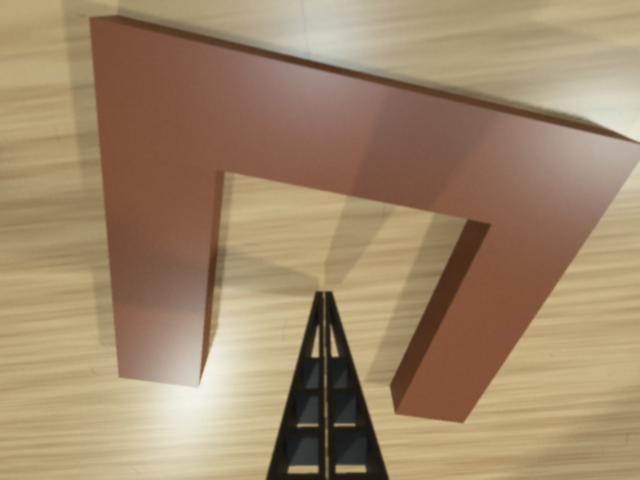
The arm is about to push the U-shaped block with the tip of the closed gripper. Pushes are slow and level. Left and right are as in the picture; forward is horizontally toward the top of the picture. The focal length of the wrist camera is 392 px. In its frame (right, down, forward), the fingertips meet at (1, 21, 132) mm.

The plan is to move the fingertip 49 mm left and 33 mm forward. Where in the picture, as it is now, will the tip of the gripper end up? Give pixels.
(158, 214)

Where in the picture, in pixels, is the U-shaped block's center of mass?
(341, 242)

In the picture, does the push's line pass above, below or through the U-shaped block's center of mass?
Below it

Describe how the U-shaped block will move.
It slides, and turns clockwise by about 5° (seen from above).

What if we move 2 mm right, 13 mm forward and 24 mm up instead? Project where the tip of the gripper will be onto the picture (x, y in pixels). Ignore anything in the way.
(333, 321)
